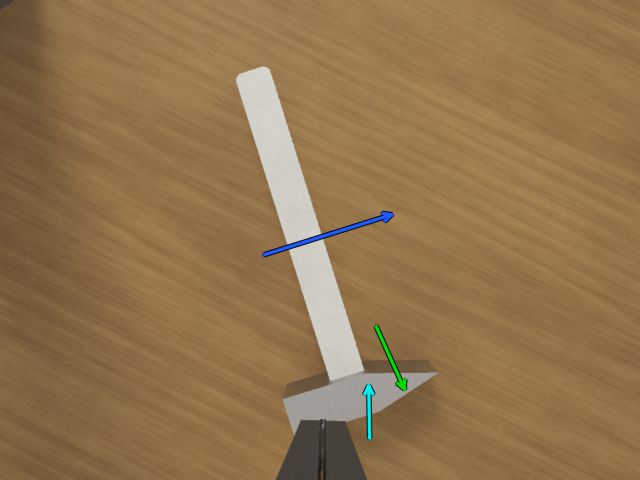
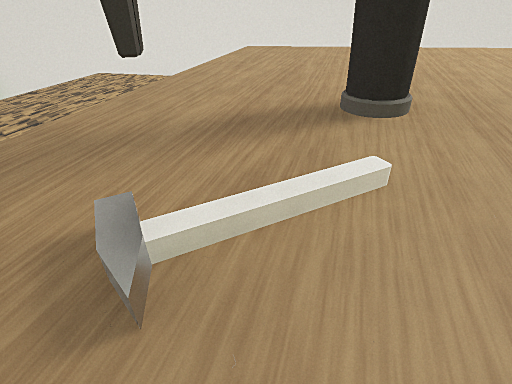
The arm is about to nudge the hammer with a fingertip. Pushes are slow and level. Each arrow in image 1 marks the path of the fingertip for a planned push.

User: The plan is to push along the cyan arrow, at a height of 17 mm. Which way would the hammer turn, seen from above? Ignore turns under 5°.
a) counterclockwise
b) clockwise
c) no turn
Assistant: a
